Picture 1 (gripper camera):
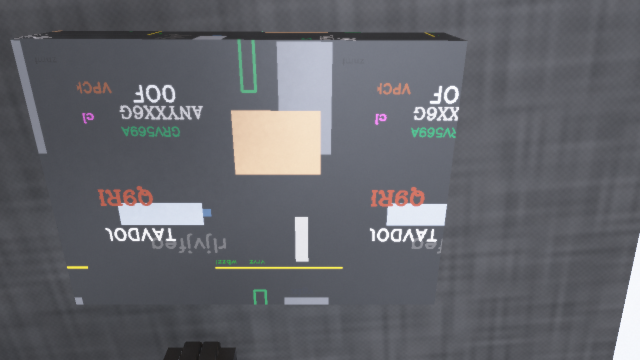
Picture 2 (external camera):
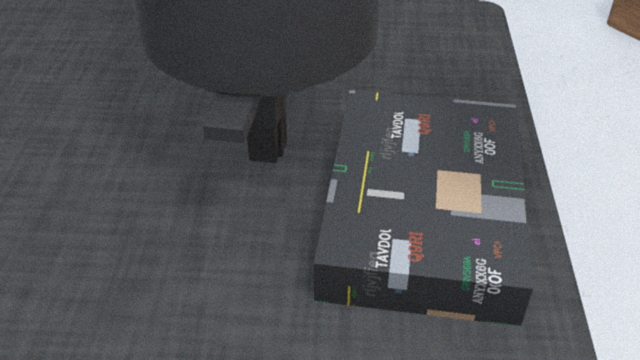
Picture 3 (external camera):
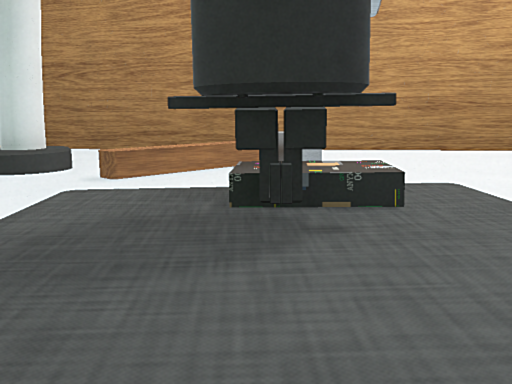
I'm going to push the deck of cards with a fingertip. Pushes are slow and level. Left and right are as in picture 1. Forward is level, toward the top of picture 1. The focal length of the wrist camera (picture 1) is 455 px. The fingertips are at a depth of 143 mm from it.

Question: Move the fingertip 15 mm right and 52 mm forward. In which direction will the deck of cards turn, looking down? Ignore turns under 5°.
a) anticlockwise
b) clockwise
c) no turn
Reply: c

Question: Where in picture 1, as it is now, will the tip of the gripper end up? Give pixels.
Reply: (240, 211)
